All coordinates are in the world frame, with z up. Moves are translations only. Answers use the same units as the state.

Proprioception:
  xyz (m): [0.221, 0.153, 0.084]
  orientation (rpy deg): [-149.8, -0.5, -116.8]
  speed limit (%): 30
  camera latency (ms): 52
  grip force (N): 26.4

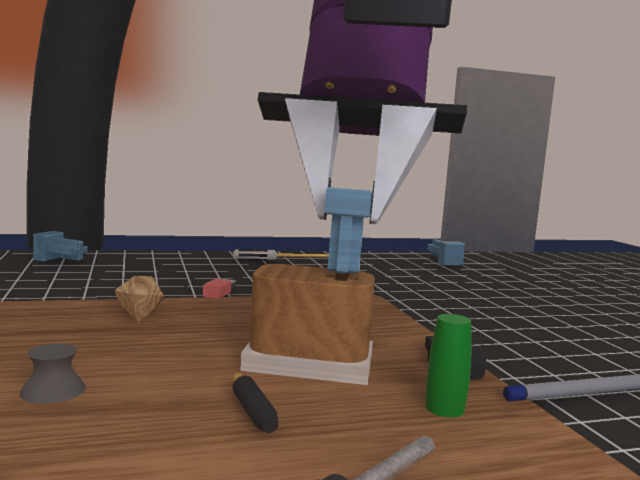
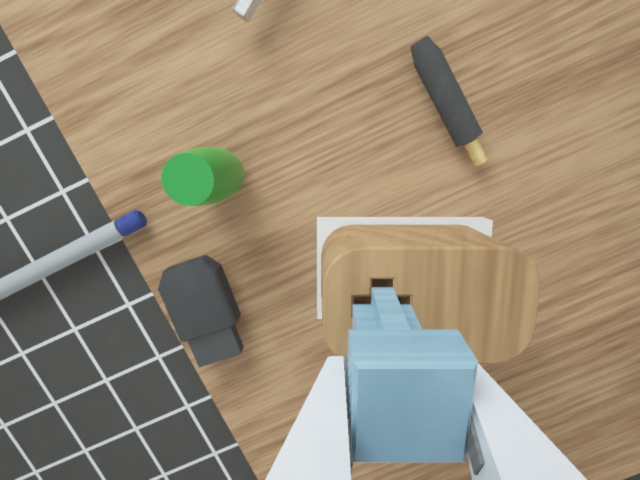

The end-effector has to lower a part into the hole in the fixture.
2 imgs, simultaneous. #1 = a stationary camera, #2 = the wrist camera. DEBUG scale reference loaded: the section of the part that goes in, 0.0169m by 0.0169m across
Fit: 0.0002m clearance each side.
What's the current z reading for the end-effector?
0.084 m
